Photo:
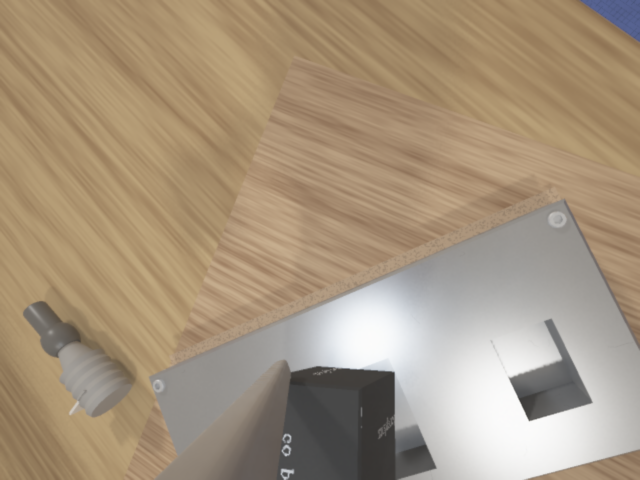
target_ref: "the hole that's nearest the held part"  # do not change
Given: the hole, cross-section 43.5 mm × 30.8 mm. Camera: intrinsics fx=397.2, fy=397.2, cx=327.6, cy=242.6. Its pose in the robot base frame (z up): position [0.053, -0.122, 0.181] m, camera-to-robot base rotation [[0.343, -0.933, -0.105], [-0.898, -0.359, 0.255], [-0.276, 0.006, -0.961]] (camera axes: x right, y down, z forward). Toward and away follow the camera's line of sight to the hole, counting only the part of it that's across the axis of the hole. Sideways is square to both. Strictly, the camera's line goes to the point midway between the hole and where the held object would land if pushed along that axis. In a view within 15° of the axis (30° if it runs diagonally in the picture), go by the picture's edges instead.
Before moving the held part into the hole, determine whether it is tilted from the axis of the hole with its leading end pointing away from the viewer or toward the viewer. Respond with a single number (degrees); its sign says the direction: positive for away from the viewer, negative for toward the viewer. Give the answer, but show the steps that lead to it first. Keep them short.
Leading end at (354, 429)
30 mm back along its center line: (324, 453)
If it were straight, that would be at (332, 477)
The difference has a component of 14.8 px toward the viewer
At about 3.22 px/mm, that's 14.8 / 3.22 = 4.6 mm
Its tail end leans asin(4.6 / 30) = 9° that way, so its leading end points away from the viewer
Answer: 9
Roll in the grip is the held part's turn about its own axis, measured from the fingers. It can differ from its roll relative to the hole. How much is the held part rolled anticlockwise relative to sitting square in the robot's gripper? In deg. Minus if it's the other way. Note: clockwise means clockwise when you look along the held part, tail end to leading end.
-17
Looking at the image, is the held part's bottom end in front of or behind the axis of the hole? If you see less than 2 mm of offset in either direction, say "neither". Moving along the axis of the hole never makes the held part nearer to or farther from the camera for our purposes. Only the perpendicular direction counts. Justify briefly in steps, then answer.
Leading end at (354, 429), hole at (375, 424)
Gap along the axis ≈ 11.6 mm
Pushed straight in, it lands at (360, 416)
Its miss has a component of 0.4 px toward the viewer
Scale that way ≈ 2.46 px/mm
Offset = 0.4 / 2.46 = 0.2 mm
Answer: neither
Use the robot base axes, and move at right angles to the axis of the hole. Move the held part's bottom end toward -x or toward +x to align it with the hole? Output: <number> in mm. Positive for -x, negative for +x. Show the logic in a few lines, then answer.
Move to the right ≈ 6.2 mm, along [-0.01, -1.00, 0.00]
Move away from the viewer ≈ 0.2 mm, along [-1.00, 0.01, 0.00]
x: 6.2 × -0.01 + 0.2 × -1.0 = -0.3 mm
Answer: 0.3
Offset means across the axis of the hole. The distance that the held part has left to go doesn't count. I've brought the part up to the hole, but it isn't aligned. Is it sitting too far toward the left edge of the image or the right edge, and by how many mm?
The left edge, 6.2 mm
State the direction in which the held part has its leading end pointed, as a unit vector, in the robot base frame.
[-0.15, -0.16, -0.98]
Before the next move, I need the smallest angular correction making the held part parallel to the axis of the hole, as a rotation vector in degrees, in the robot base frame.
[9, -9, 0]
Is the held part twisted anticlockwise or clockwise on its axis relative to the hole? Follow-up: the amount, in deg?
Clockwise, 22°
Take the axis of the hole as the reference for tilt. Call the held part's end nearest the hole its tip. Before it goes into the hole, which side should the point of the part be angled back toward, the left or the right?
It should be angled back toward the left.
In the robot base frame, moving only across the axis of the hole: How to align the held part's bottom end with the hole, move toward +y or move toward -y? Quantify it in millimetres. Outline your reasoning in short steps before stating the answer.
Move to the right ≈ 6.2 mm, along [-0.01, -1.00, 0.00]
Move away from the viewer ≈ 0.2 mm, along [-1.00, 0.01, 0.00]
y: 6.2 × -1.0 + 0.2 × 0.01 = -6.2 mm
Answer: -y, 6.2 mm
